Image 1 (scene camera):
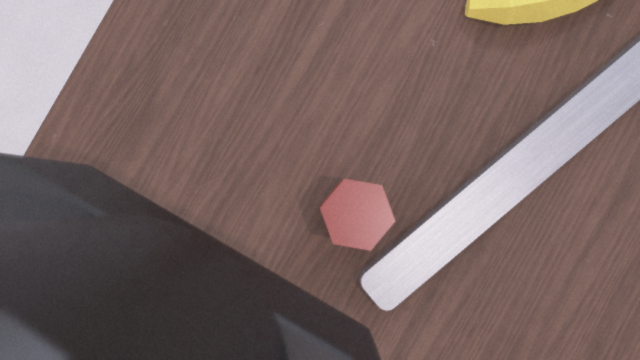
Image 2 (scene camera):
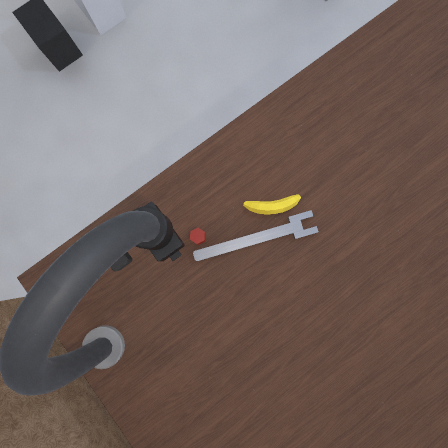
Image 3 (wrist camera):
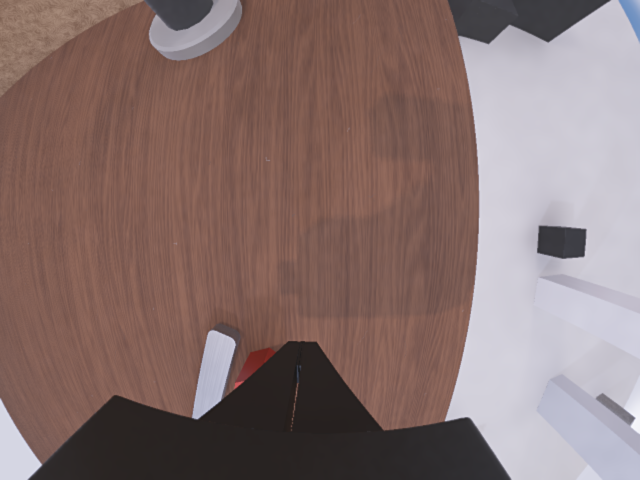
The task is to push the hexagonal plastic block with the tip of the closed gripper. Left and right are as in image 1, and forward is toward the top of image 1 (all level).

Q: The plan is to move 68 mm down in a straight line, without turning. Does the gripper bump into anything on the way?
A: Yes
